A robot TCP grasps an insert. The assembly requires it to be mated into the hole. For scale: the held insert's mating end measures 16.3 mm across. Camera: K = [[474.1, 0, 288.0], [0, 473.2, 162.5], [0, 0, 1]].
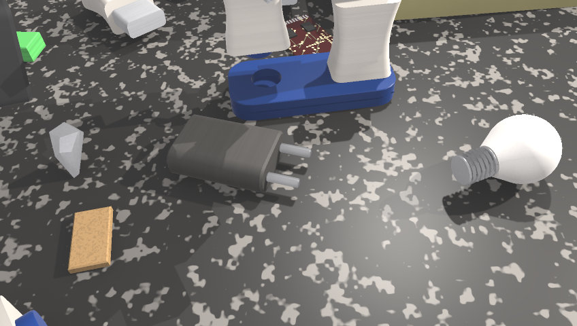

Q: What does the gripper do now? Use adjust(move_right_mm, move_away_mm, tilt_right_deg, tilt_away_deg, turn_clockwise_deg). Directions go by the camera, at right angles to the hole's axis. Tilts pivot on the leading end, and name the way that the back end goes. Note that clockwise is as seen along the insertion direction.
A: adjust(2.7, -2.9, 1, 1, 0)
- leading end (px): (258, 49)
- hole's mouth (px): (266, 77)
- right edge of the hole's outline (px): (281, 76)
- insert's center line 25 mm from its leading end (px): (253, 6)
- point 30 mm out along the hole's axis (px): (262, 29)
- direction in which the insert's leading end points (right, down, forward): [0.05, 0.65, 0.75]
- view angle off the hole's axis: 52.7 degrees
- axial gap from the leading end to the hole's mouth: 16 mm
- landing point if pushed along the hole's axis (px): (261, 75)
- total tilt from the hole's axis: 1.6 degrees
